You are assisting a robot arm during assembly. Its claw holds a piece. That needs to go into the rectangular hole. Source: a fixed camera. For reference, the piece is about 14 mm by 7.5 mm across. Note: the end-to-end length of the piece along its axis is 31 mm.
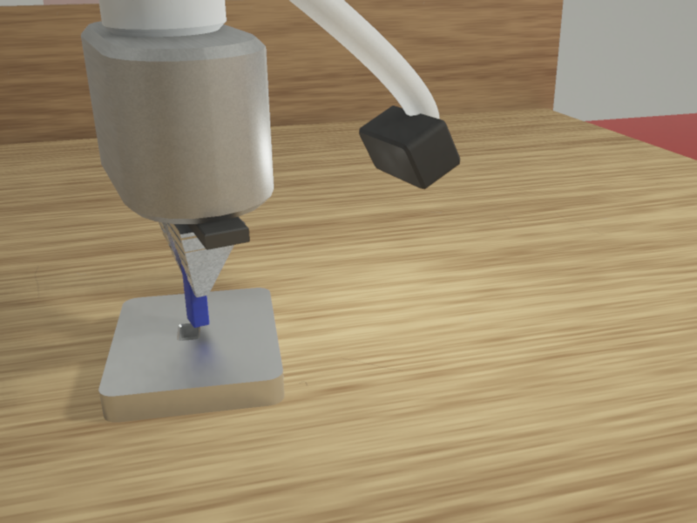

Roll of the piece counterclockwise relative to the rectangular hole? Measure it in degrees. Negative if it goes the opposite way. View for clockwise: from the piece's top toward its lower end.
16
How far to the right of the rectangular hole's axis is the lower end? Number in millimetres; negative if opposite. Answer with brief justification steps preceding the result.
Lower end at (198, 321), rectangular hole at (188, 331)
Gap along the axis ≈ 3.7 mm
Pushed straight in, it lands at (199, 328)
Its miss has a component of 10.4 px right
Scale that way ≈ 2.23 px/mm
Offset = 10.4 / 2.23 = 4.7 mm
Final answer: 4.7
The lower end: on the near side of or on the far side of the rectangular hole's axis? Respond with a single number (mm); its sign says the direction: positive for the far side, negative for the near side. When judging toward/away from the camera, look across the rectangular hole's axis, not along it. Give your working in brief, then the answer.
Lower end at (198, 321), rectangular hole at (188, 331)
Gap along the axis ≈ 3.7 mm
Pushed straight in, it lands at (199, 328)
Its miss has a component of 1.3 px to the far side
Scale that way ≈ 0.99 px/mm
Offset = 1.3 / 0.99 = 1.3 mm
Final answer: 1.3
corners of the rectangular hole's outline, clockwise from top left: (179, 324), (198, 323), (198, 338), (178, 340)
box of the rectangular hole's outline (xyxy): [178, 323, 198, 340]
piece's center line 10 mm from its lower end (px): (196, 301)
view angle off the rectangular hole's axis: 63°
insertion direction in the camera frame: [0.02, 0.92, 0.38]
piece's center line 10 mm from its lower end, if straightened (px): (196, 302)
